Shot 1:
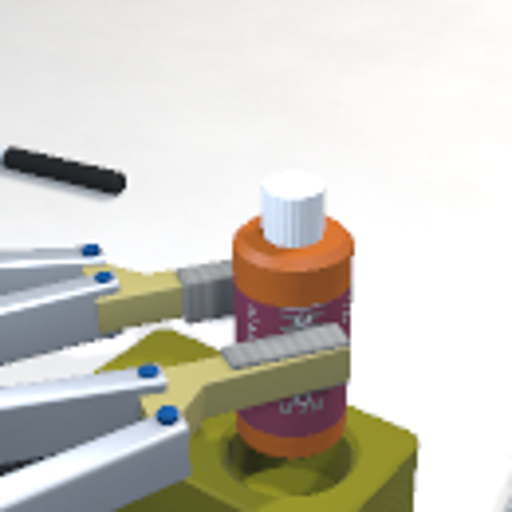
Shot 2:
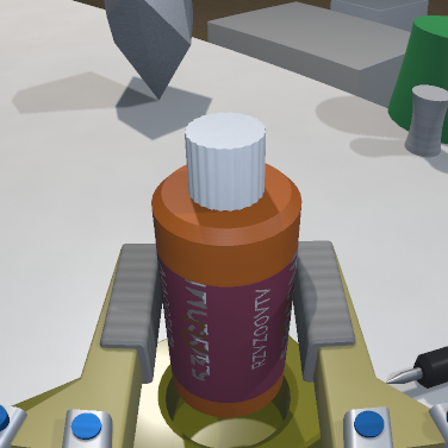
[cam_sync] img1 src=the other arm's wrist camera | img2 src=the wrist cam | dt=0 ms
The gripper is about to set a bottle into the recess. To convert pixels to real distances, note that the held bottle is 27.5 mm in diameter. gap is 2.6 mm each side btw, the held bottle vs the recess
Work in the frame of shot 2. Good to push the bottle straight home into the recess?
Yes. It's lined up and straight, so push it straight in.
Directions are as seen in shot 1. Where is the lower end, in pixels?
(290, 428)
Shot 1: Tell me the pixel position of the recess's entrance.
(289, 448)
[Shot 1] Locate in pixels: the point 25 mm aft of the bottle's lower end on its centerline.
(291, 347)
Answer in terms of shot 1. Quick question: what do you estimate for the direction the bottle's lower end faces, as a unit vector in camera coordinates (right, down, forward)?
[0.02, 0.85, 0.53]
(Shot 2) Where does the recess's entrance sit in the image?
(228, 391)
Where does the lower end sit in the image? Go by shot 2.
(227, 376)
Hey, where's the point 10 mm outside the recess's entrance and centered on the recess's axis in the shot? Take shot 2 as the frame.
(228, 368)
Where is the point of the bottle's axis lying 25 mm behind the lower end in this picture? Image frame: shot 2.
(227, 308)
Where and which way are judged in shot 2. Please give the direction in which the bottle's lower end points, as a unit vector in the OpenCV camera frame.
[0.05, 0.85, 0.53]
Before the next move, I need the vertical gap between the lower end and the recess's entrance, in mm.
6.4
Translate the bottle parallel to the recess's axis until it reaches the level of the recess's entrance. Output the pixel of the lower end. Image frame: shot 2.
(227, 390)
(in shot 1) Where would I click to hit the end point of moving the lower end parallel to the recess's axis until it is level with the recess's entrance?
(290, 448)
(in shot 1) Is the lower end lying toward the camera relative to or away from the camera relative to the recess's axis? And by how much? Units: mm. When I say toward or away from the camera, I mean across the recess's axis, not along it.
0.2 mm away
